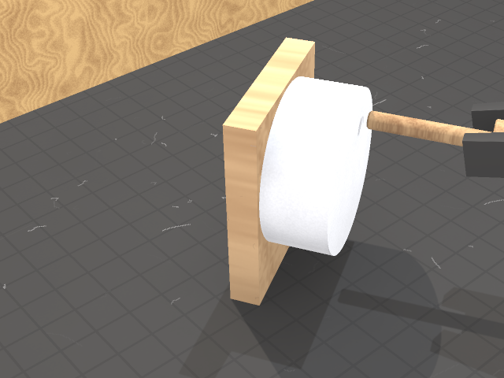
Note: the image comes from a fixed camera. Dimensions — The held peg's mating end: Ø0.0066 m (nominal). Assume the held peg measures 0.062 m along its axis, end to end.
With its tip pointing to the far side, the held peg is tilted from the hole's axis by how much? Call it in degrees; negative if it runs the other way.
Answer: -1

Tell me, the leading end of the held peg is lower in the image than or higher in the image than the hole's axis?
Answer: higher

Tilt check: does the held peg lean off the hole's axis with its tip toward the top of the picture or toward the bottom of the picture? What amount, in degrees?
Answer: 1° up
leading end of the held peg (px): (368, 119)
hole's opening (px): (360, 127)
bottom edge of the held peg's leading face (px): (366, 126)
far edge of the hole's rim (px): (362, 127)
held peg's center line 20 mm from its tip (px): (424, 129)
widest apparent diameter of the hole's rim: 19 px
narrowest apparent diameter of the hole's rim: 3 px
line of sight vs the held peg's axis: 81°
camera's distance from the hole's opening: 31.1 cm
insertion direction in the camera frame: [-0.94, -0.19, 0.29]
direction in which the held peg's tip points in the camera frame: [-0.94, -0.20, 0.27]
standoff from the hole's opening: 2.5 mm
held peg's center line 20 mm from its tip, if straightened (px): (424, 129)
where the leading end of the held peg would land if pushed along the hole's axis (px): (361, 118)
